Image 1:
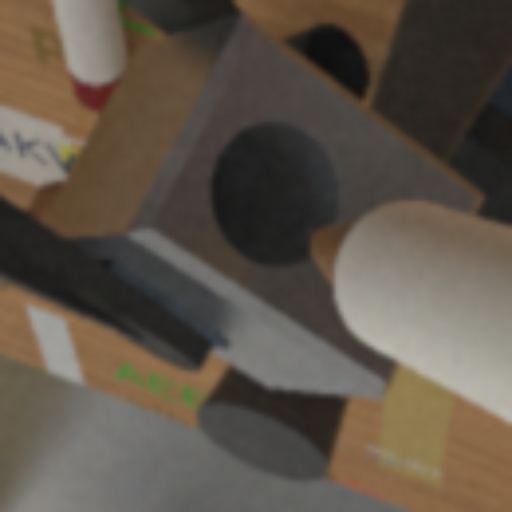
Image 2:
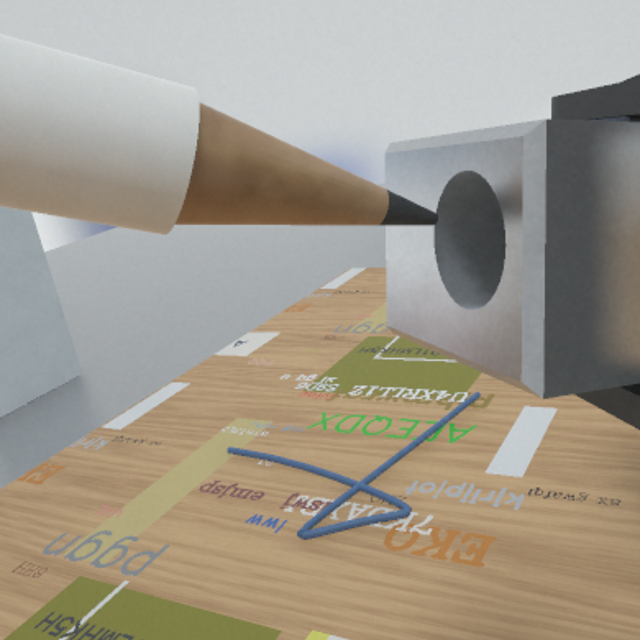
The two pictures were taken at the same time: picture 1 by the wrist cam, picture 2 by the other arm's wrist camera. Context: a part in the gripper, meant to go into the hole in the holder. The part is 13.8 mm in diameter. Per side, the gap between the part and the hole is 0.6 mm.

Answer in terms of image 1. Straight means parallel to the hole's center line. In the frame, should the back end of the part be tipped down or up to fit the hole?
up
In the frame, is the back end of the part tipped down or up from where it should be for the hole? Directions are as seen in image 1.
down
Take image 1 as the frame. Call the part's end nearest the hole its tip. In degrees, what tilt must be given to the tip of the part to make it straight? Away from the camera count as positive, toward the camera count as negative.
-10°
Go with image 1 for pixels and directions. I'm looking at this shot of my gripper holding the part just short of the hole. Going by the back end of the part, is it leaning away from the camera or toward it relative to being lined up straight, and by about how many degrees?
Toward the camera, 10°
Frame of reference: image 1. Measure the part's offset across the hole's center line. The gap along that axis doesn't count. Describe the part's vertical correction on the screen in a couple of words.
Move it up
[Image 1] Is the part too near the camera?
No
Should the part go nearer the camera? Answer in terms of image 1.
Yes
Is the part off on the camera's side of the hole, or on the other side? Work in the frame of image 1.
the other side
